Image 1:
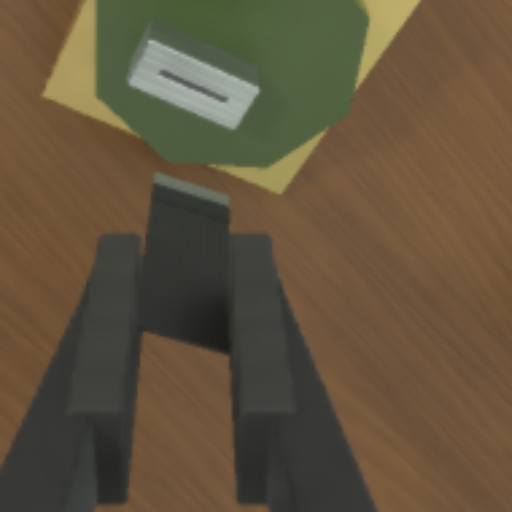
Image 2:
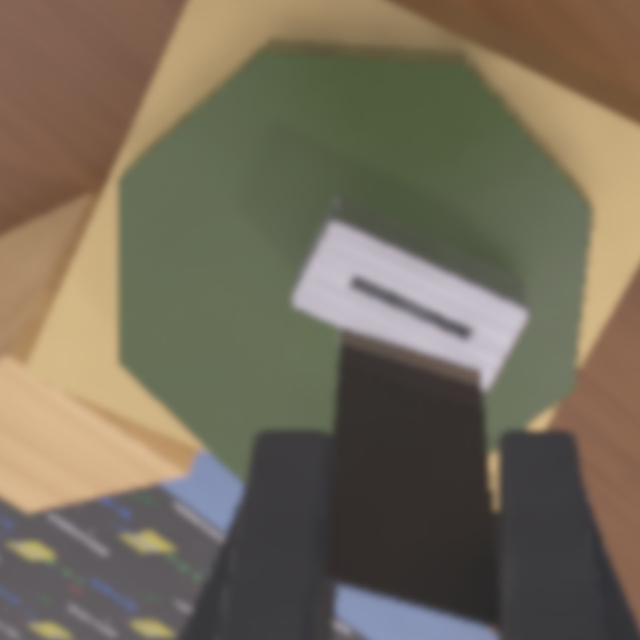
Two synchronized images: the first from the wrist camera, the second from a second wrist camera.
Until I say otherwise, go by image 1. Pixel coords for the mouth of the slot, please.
(193, 87)
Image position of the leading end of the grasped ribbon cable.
(191, 185)
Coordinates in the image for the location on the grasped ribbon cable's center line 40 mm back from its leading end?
(184, 313)
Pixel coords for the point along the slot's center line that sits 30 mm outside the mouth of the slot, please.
(191, 161)
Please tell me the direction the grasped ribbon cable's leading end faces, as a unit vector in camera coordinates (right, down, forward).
[0.03, -0.51, 0.86]
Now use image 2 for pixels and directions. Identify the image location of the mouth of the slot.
(411, 308)
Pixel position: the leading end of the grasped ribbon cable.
(410, 351)
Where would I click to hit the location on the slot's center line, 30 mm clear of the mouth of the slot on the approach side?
(411, 402)
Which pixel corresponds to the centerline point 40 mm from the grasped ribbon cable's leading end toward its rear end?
(414, 558)
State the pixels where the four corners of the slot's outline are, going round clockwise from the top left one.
(355, 275), (473, 330), (467, 340), (349, 286)
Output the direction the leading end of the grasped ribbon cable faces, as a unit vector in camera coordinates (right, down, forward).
[-0.03, -0.42, 0.91]
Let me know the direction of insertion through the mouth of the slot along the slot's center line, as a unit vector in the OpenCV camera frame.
[-0.01, -0.34, 0.94]
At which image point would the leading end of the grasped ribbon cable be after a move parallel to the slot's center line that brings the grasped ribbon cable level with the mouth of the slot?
(411, 263)
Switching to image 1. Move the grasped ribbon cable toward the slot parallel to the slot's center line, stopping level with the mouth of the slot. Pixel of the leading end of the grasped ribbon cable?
(194, 110)
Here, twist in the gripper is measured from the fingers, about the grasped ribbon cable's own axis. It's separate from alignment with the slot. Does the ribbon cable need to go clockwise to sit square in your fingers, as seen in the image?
No
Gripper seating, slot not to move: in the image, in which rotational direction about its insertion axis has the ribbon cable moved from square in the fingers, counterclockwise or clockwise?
Clockwise
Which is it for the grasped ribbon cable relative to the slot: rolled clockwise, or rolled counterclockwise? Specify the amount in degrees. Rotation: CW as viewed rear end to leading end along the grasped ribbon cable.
counterclockwise, 6 deg
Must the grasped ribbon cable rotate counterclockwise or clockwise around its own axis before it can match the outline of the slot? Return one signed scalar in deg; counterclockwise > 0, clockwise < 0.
-6
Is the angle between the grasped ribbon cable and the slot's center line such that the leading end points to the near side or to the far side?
far side
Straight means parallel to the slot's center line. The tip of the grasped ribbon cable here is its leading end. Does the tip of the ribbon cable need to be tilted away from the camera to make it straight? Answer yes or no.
no
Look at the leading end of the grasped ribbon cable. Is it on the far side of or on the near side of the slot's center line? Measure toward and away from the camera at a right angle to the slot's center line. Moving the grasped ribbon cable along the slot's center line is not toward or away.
far side
